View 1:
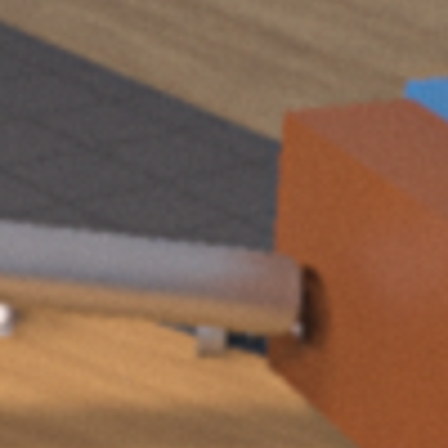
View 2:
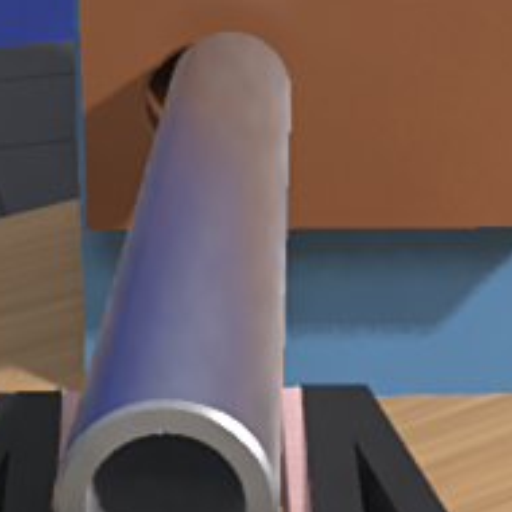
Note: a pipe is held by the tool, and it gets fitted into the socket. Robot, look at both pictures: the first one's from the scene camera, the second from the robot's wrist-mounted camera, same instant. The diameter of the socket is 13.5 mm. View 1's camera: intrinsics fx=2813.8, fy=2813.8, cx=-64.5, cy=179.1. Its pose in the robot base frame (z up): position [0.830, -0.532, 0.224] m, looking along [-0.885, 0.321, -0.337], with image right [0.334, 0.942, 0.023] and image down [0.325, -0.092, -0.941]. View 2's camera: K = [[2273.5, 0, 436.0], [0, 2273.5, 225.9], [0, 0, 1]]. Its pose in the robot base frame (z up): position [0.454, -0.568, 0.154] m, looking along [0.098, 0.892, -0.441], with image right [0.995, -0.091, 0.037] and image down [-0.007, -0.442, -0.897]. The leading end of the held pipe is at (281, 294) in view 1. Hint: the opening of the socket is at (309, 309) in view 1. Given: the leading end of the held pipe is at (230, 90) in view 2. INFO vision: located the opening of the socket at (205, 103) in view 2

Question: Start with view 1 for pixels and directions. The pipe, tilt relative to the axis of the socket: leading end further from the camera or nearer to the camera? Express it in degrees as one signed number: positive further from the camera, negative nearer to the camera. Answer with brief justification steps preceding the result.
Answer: If it were straight, the pipe would be seen about 65° from end-on
It's seen about 62° from end-on
Its rear end leans 65 - 62 = 3° nearer to the camera, so its leading end points further from the camera
Final answer: +3

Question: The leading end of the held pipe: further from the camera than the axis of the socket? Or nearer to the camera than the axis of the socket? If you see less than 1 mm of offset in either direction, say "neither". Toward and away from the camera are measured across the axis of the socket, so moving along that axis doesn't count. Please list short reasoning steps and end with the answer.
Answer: View 1: leading end at (281, 294), socket at (309, 309)
View 2: leading end at (230, 90), socket at (205, 103)
Let g be the gap along the axis, d the offset away from view 1's camera, and s the offset downward in view 1
s ≈ -2.9 mm
In view 1 it looks 4.1 mm out along the axis: 0.9 g + 0.44 d = 4.1
In view 2 it looks 2.7 mm across the axis (right is positive): -0.91 d + 0.42 s = 2.7
Solving: g = 6.7 mm, d = -4.3 mm
Final answer: Nearer

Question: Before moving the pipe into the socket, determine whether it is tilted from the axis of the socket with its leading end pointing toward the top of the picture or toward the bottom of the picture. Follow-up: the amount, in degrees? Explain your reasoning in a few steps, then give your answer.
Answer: Leading end at (281, 294)
30 mm back along its center line: (111, 276)
If it were straight, that would be at (108, 314)
The difference has a component of 38.2 px toward the top of the picture
At about 6.4 px/mm, that's 38.2 / 6.4 = 6.0 mm
Its rear end leans asin(6.0 / 30) = 12° that way, so its leading end points toward the bottom of the picture
Final answer: 12° down

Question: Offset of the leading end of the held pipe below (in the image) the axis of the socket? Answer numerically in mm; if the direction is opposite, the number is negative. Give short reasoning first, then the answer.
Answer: Leading end at (281, 294), socket at (309, 309)
Gap along the axis ≈ 6.7 mm
Pushed straight in, it lands at (319, 290)
Its miss has a component of 18.2 px toward the top of the picture
Scale that way ≈ 6.21 px/mm
Offset = 18.2 / 6.21 = 2.9 mm
Final answer: -2.9
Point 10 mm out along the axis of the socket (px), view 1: (253, 316)
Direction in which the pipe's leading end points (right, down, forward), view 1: [0.93, 0.11, 0.35]
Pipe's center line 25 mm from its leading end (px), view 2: (222, 140)
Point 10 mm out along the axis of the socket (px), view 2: (205, 140)
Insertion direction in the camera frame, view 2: [-0.09, -0.44, 0.89]
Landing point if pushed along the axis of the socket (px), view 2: (229, 67)

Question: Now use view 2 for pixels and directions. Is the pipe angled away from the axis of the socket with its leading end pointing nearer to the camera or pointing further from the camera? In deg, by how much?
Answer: 12° further
